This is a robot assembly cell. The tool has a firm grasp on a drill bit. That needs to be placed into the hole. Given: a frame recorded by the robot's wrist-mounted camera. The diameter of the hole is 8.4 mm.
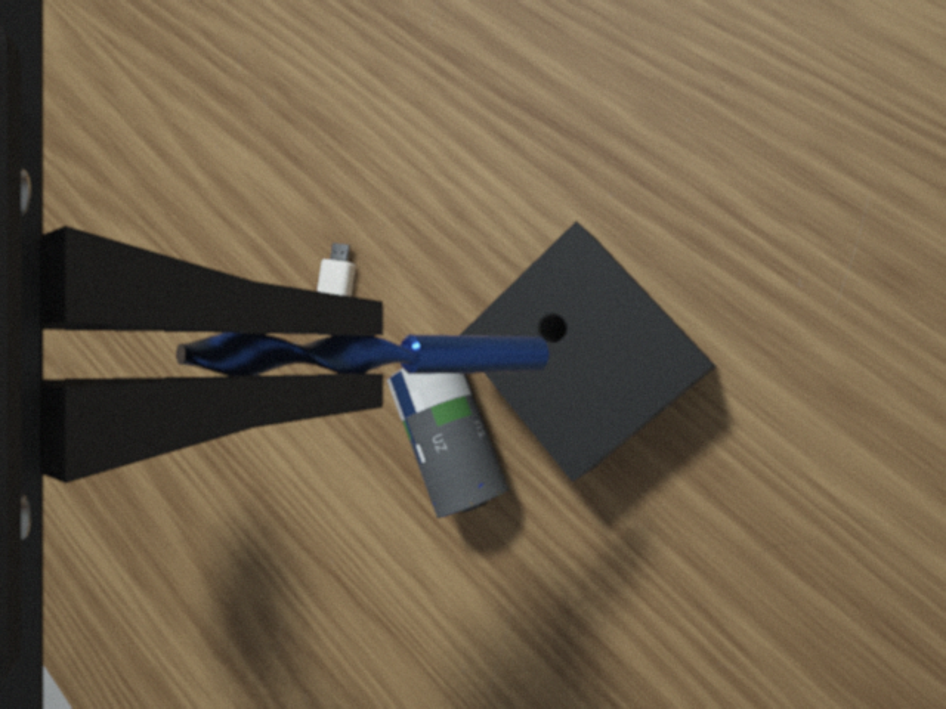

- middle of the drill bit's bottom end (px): [540, 354]
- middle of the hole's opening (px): [552, 328]
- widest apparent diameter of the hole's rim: 28 px
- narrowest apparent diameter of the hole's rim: 27 px
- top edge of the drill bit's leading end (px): [539, 340]
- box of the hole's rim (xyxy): [539, 315, 566, 342]
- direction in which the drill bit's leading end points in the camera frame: [0.83, 0.00, 0.55]
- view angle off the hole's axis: 16.3°
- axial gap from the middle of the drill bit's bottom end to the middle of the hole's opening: 46.3 mm
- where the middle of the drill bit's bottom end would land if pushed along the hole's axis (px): [586, 358]
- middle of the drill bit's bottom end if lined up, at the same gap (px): [498, 316]
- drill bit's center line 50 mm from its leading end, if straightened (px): [449, 346]

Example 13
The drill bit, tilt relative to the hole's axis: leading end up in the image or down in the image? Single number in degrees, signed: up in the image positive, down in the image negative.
0.9

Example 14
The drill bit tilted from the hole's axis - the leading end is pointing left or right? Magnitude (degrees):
right, 33.6°

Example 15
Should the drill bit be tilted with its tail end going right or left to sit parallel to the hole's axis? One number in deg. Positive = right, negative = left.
33.6

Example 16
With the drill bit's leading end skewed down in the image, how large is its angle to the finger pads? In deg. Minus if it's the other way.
0.0

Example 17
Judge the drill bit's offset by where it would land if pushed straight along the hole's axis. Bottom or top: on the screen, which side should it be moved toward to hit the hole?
top

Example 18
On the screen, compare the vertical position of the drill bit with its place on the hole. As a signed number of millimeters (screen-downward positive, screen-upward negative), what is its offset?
+9.0 mm
